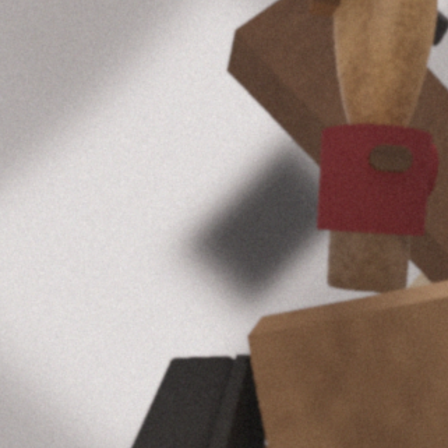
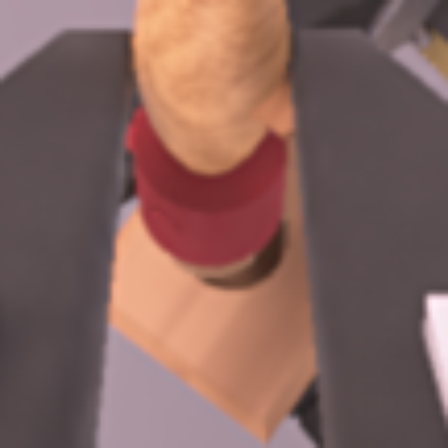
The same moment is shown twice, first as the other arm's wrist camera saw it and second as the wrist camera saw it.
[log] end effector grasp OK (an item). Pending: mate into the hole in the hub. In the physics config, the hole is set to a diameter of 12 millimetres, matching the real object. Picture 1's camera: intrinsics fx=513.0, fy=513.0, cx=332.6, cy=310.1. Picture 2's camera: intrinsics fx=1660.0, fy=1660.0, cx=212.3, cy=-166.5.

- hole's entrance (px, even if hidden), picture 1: (357, 309)
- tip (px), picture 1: (366, 287)
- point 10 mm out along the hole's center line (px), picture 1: (343, 242)
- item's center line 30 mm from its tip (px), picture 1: (381, 68)
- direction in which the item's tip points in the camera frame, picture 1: [-0.06, 0.99, 0.16]
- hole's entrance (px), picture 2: (232, 233)
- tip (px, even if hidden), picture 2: (211, 228)
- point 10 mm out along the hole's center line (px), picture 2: (233, 230)
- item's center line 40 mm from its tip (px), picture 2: (211, 45)
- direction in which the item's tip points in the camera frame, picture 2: [0.00, 0.60, 0.80]
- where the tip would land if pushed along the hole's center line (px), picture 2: (211, 229)
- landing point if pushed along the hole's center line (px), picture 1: (370, 308)
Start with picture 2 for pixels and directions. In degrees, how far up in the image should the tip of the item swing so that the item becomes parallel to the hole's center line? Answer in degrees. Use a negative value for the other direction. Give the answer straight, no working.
21
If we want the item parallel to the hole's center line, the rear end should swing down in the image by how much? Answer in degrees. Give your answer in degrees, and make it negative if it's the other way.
21
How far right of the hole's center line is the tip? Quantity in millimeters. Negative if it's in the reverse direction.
-2.3
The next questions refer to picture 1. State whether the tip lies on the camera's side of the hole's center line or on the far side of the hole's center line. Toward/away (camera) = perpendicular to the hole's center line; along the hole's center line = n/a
far side
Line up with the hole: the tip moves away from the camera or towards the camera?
towards
